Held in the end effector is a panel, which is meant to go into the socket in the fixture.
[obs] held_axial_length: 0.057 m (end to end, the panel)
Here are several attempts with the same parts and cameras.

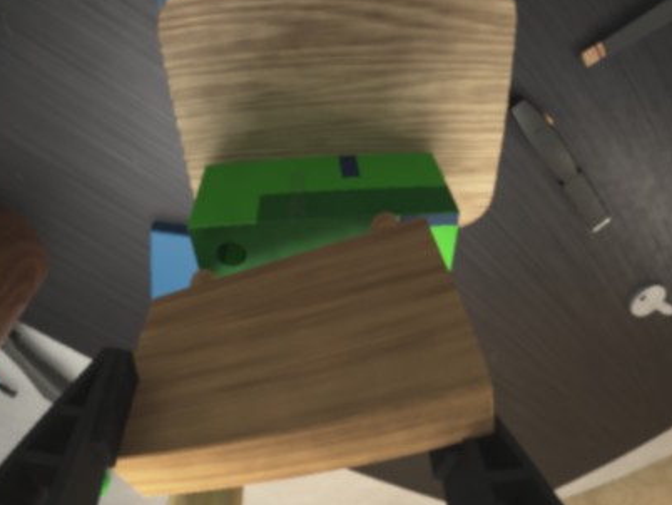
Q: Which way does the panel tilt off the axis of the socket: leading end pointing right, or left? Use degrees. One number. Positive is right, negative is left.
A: -1
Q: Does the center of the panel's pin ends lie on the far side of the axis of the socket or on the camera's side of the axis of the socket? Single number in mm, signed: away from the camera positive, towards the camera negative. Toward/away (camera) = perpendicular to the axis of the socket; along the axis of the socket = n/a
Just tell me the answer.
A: -0.8
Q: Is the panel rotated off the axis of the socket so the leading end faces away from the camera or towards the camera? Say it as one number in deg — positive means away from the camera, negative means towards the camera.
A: 5
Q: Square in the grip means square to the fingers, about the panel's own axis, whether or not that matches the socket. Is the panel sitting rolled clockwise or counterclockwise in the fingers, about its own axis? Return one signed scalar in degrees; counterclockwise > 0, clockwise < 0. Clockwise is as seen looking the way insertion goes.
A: 23
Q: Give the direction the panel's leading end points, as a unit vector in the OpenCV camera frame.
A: [0.03, -0.61, 0.79]
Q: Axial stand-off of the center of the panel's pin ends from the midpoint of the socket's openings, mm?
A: 1.6 mm

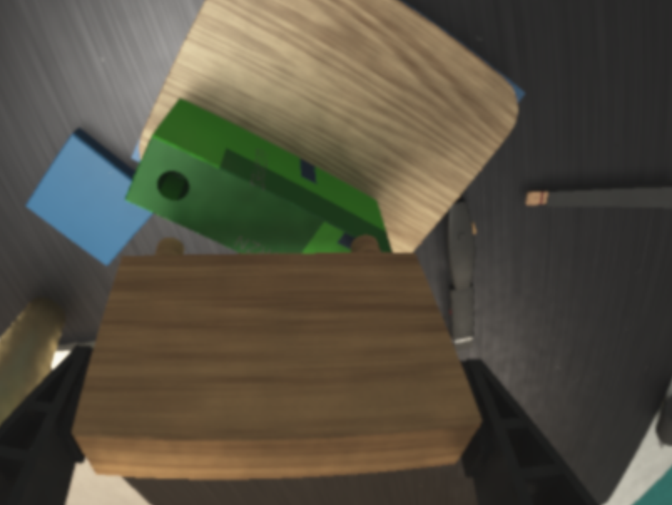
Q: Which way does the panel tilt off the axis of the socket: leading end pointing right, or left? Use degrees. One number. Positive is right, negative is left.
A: -5
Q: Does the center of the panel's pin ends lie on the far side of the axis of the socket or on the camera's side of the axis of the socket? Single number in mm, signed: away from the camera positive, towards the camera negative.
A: 3.3
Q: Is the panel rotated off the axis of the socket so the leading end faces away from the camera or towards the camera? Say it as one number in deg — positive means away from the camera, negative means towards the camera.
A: -2
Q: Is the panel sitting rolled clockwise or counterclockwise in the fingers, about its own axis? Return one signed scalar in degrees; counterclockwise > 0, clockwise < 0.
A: 0
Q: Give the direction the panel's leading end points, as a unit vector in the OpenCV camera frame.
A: [-0.05, -0.65, 0.76]
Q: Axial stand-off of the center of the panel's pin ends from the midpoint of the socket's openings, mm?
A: 2.4 mm

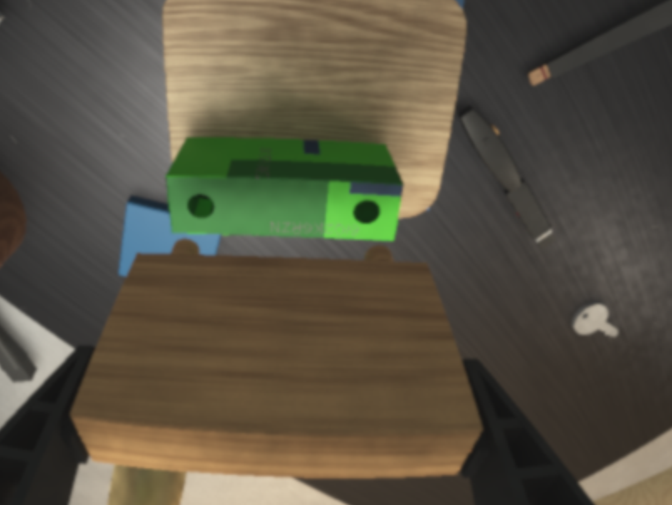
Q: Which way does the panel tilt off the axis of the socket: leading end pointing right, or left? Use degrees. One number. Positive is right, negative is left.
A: 0
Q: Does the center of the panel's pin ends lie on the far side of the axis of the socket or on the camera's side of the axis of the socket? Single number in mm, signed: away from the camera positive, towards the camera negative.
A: 0.0
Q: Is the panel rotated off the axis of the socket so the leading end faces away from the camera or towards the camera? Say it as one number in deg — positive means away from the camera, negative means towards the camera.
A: 0
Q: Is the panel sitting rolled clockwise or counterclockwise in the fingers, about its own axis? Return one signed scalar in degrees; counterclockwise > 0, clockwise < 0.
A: 0
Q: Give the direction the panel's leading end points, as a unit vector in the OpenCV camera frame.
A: [0.03, -0.61, 0.79]
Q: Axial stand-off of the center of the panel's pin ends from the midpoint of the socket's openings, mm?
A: 21.6 mm

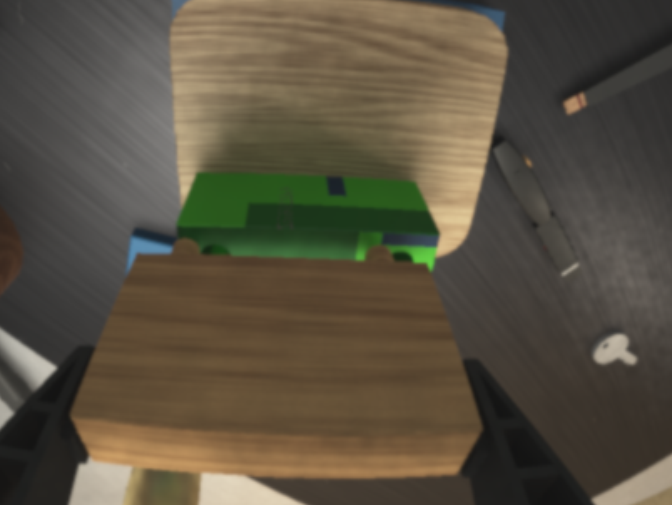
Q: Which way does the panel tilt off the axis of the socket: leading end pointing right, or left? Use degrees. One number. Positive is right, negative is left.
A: 0
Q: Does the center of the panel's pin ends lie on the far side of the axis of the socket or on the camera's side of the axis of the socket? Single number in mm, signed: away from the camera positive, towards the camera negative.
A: -4.5
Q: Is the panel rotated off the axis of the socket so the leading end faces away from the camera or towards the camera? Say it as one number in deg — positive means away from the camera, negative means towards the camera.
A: 0
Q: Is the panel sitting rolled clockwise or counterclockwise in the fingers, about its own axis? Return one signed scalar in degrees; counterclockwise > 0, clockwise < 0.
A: 0
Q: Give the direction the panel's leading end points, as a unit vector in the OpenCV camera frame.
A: [0.03, -0.61, 0.79]
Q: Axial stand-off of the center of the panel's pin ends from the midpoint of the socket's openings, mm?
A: 2.7 mm

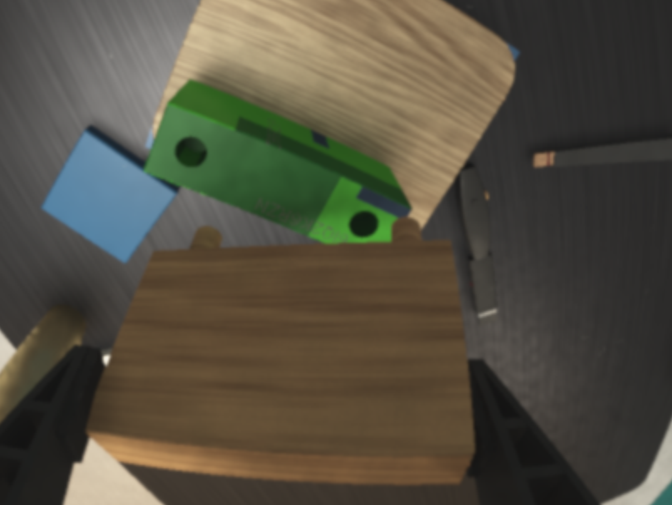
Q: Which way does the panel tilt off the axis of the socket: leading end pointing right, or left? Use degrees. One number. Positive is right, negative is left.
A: 9
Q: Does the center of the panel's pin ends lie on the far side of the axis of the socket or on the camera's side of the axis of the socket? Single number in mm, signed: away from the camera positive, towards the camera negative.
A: 6.6
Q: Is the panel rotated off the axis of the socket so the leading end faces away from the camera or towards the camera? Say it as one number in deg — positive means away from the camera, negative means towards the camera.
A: -13
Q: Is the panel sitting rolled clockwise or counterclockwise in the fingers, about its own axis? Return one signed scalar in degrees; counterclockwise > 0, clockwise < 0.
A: 12
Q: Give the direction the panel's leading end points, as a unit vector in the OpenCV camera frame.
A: [0.14, -0.74, 0.66]
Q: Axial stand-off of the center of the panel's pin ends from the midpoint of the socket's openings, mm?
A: 9.7 mm

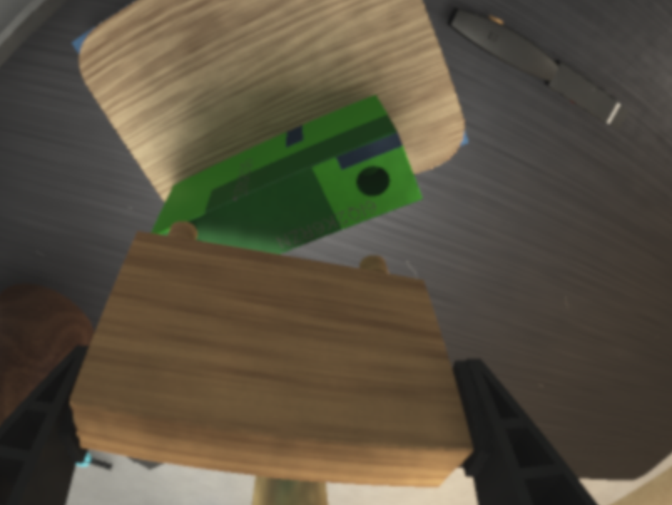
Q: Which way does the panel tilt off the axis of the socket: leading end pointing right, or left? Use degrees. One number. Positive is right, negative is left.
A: -1
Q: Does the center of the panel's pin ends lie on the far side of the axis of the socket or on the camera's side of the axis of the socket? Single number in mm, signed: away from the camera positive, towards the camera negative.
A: 6.6
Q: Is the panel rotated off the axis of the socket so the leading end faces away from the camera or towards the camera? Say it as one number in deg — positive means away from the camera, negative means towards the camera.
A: -2
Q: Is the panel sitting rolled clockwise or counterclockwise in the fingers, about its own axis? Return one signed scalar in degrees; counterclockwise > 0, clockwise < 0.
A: -10
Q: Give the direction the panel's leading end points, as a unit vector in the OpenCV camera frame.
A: [0.02, -0.64, 0.77]
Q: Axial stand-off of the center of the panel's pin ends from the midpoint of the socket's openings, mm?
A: 2.9 mm

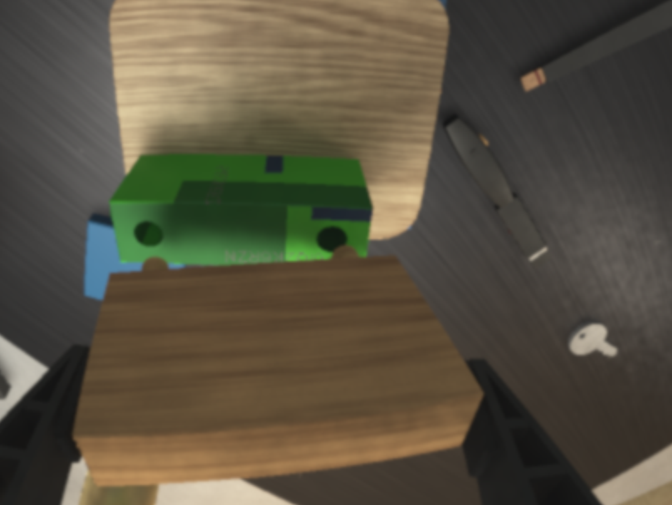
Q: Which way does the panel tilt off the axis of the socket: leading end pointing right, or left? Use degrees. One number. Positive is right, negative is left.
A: -9
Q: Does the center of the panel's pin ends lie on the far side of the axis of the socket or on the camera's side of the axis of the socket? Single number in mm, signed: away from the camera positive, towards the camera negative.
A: 3.0
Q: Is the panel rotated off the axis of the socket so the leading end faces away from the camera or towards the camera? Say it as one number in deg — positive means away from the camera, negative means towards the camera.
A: 6
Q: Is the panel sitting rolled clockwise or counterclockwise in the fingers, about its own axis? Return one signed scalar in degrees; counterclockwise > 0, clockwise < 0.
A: 0
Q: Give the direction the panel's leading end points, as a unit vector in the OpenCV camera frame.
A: [-0.15, -0.55, 0.82]
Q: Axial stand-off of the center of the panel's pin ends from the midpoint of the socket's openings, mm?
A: 5.8 mm

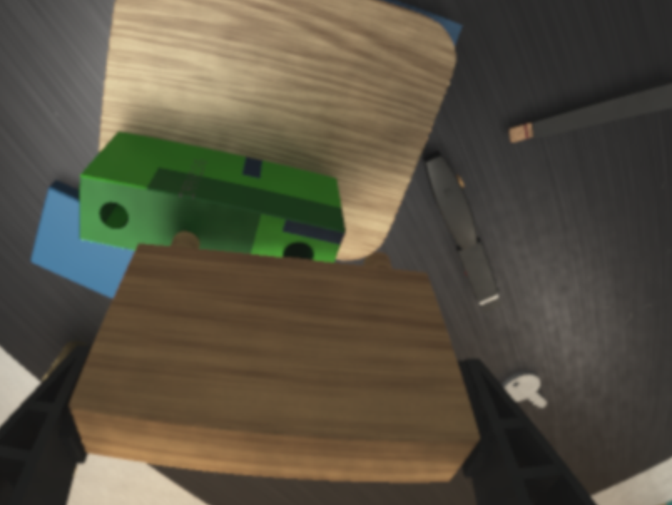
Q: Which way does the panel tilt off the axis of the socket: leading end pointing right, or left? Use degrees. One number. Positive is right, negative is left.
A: 0
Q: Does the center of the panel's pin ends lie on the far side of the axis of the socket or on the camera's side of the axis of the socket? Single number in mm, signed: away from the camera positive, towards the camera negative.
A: 0.2
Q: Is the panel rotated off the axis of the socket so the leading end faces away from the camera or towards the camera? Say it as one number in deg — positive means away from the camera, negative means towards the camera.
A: 0
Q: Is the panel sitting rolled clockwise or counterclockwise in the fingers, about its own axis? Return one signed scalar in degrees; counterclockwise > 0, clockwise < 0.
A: -5
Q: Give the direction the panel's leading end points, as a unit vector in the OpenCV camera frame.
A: [0.03, -0.61, 0.79]
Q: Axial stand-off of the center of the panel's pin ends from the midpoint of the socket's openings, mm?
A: 1.8 mm
